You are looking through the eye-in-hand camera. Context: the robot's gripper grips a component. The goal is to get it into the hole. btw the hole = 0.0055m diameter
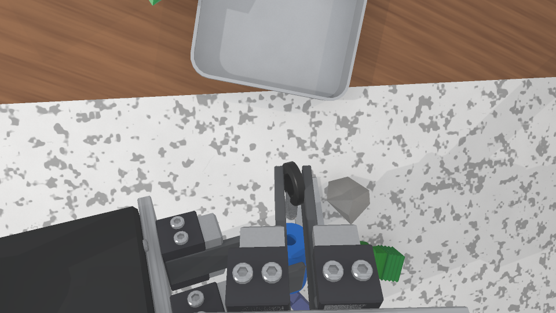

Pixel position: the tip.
[290, 215]
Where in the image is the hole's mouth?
[289, 239]
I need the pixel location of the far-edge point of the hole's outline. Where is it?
[289, 234]
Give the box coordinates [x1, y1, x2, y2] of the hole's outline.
[283, 234, 296, 245]
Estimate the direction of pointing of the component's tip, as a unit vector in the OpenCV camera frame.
[-0.01, 0.75, 0.66]
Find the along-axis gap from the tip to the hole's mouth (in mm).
11.2 mm
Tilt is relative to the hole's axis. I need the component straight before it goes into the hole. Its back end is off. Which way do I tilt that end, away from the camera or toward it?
Toward the camera.
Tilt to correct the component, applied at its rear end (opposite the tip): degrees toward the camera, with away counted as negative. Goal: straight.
3°
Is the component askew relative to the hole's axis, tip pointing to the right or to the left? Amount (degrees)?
left, 1 deg
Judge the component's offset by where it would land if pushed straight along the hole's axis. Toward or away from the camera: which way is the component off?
Away from the camera
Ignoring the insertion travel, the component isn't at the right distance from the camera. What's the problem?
It's too far from the camera.
